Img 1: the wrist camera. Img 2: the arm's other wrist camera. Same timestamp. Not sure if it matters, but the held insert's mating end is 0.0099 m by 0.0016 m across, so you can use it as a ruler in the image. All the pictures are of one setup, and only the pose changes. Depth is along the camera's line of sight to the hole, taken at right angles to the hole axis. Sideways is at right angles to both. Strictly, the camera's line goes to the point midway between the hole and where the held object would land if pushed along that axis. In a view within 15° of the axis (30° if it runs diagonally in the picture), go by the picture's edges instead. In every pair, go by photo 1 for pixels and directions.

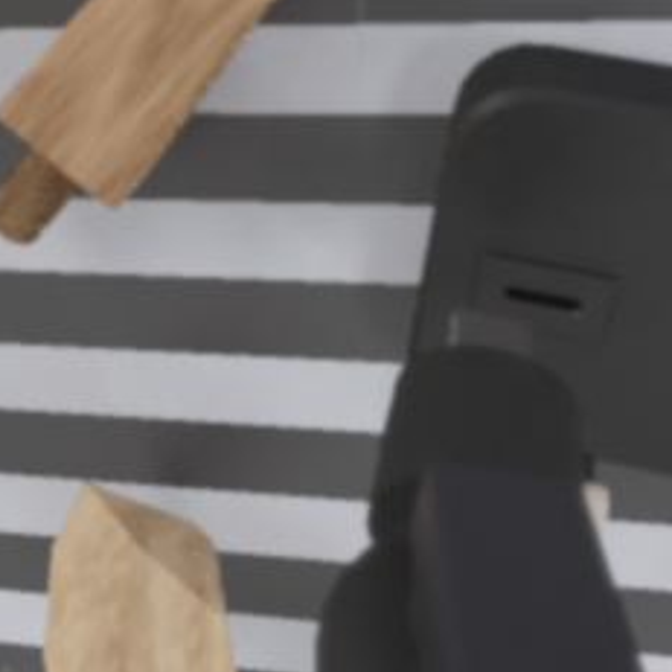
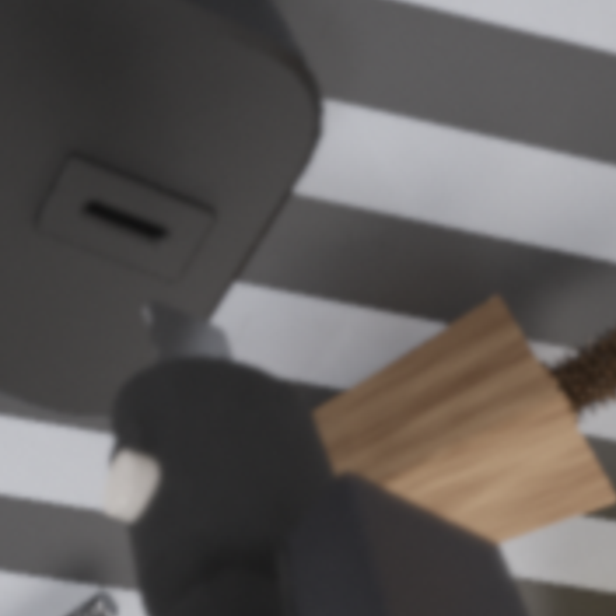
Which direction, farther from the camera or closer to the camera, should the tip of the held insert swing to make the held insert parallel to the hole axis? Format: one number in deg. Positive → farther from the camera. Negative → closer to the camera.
+1.4
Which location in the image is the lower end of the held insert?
(492, 320)

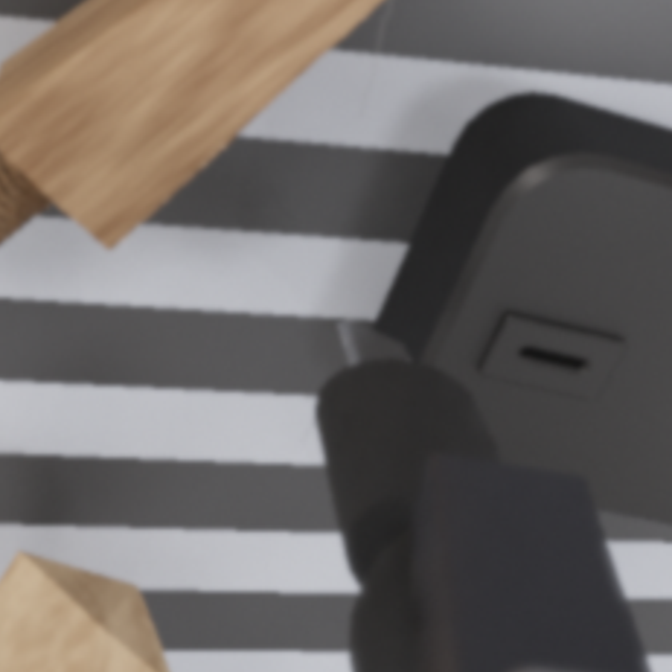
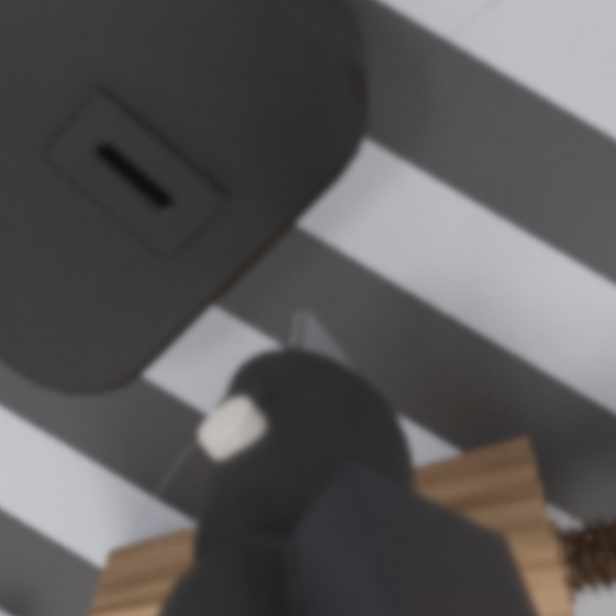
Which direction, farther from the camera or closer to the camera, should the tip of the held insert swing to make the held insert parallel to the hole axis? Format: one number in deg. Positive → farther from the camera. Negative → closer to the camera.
-2.8
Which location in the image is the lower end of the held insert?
(371, 335)

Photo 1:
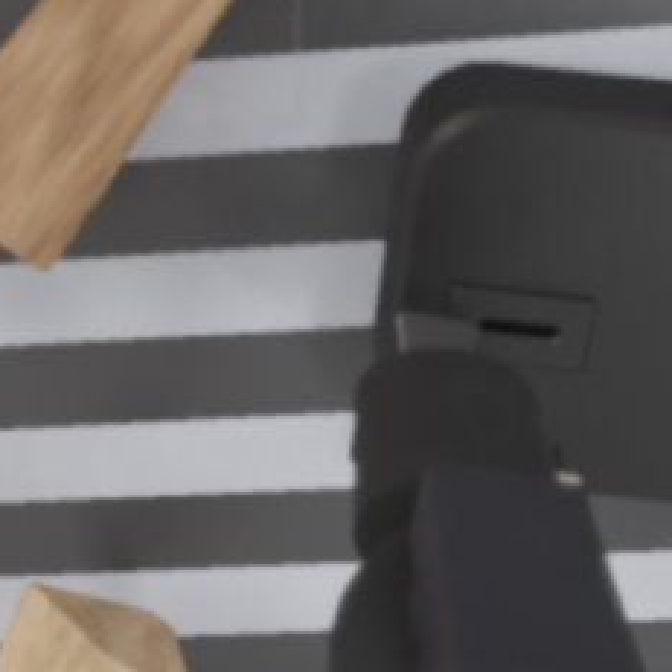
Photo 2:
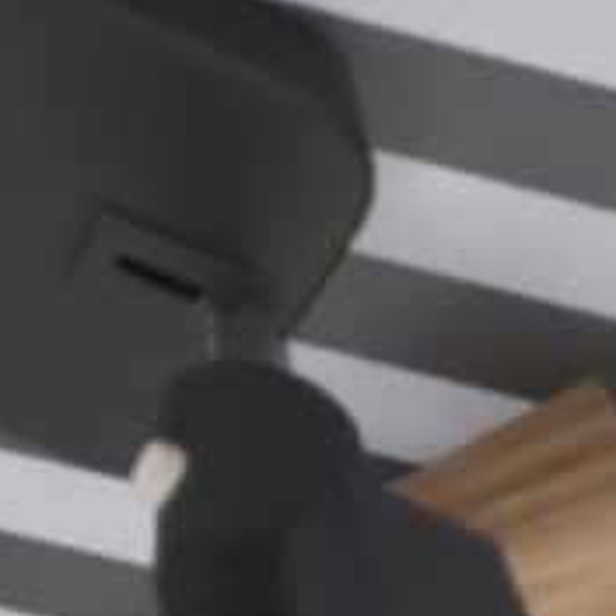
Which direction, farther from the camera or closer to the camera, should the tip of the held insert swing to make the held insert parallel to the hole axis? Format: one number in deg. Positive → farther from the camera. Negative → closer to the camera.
+2.9
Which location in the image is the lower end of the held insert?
(435, 322)
